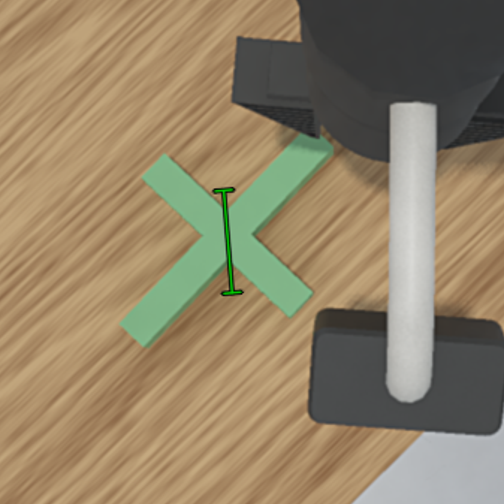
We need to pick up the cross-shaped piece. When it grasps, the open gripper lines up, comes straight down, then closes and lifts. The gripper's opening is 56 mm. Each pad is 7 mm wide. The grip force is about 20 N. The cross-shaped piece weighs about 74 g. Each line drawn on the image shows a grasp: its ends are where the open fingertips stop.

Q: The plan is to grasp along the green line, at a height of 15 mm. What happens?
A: It's held firmly, and lifts cleanly.
